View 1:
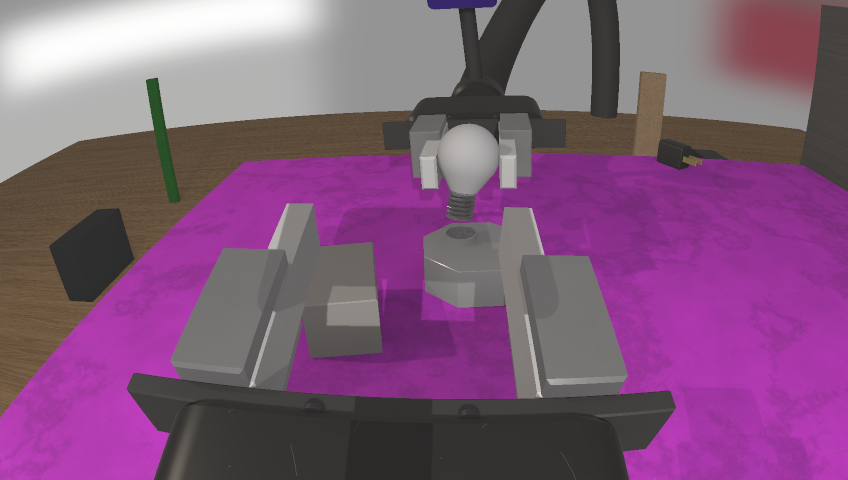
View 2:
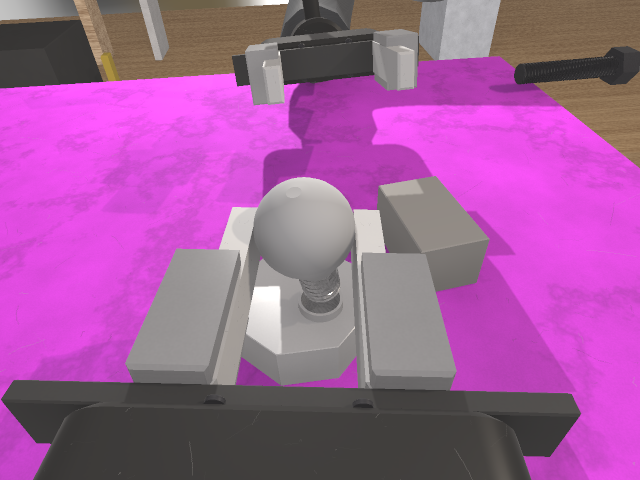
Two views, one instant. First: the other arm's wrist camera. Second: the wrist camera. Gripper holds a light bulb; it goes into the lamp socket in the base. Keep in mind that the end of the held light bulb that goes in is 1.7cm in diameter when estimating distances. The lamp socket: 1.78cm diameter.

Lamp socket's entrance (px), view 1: [460, 232]
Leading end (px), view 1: [459, 217]
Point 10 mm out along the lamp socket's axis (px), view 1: [460, 217]
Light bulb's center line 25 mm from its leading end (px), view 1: [465, 177]
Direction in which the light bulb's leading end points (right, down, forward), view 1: [-0.13, 0.94, 0.32]
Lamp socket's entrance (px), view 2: [320, 298]
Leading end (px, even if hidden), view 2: [322, 287]
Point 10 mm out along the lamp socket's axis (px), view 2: [319, 282]
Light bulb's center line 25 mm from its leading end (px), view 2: [311, 251]
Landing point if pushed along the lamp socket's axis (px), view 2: [322, 301]
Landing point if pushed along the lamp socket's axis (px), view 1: [459, 231]
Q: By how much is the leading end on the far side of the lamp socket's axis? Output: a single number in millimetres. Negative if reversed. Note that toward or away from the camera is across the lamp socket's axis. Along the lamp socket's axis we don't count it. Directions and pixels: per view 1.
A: 1.9
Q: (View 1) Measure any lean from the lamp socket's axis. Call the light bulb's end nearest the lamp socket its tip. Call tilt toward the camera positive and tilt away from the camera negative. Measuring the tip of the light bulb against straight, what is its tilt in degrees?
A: +9°
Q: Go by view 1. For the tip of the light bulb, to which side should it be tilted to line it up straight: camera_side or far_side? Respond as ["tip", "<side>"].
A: ["tip", "far_side"]
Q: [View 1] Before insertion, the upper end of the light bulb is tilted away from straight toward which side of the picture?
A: Right
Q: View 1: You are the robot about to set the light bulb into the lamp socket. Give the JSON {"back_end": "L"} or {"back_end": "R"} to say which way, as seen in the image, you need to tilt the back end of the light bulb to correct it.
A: {"back_end": "L"}
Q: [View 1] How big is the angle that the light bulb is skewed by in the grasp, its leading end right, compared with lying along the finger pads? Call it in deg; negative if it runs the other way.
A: -10
